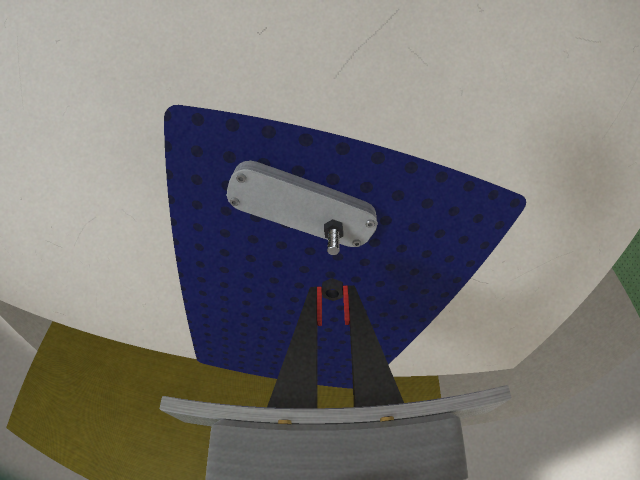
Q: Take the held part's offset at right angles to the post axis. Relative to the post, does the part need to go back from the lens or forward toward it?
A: Forward toward the lens, 8 mm.

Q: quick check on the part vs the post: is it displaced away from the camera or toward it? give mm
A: away from the camera, 8 mm
